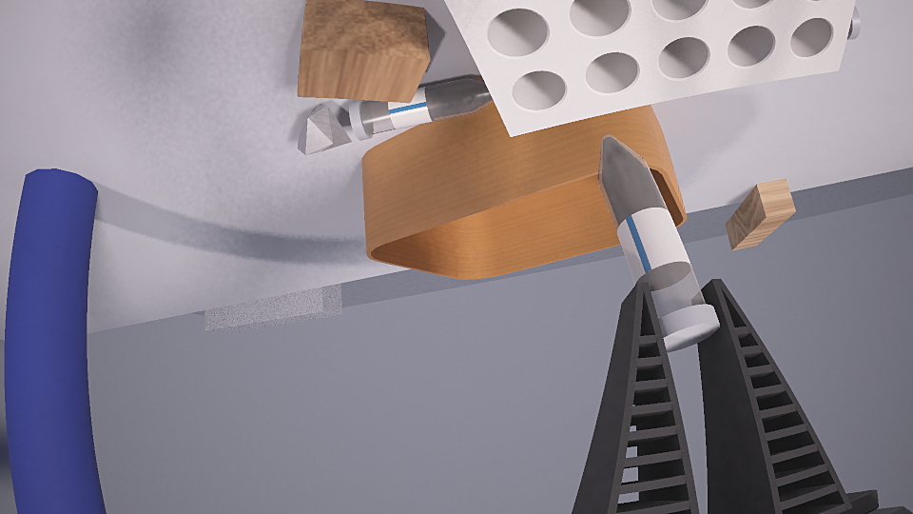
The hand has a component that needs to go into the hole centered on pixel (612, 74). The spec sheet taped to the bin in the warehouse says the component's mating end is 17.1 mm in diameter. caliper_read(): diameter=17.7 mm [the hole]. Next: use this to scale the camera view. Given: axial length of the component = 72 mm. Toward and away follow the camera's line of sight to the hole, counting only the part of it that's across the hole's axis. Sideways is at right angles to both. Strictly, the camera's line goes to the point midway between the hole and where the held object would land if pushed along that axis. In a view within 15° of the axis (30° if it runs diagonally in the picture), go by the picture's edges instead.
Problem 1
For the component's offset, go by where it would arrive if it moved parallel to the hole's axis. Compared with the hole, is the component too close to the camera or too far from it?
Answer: Too far
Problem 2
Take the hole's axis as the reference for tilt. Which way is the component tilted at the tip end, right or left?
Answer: Left
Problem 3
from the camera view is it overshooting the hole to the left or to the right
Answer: to the left
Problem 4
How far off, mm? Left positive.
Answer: 8 mm
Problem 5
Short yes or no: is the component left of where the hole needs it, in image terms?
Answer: Yes
